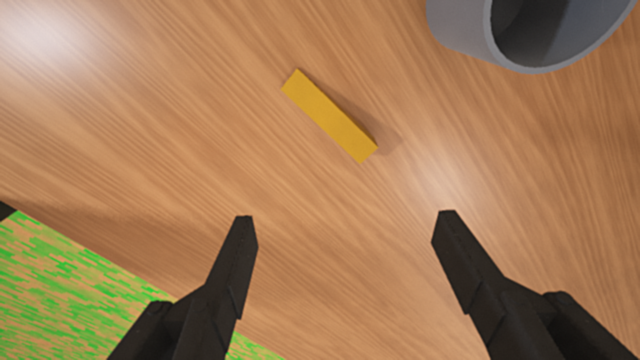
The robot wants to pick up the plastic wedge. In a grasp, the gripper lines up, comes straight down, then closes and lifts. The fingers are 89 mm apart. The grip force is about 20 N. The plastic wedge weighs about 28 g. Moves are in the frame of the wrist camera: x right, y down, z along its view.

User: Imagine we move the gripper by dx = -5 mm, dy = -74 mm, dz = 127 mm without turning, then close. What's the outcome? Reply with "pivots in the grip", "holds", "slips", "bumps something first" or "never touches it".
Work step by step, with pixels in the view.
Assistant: Open fingertips: [281, 130] and [373, 127]
Their height above the table: 7 mm
Way in: clear.
The fingers overlap it by 15 mm from their tips.
Width at the pads: 47 mm
Once gripped, the pads press on it head-on.
Weight: about 28 g
Center of mass: [340, 125], 6 mm horizontally from the middle of where it's gripped
The pads can hold that.
Answer: holds
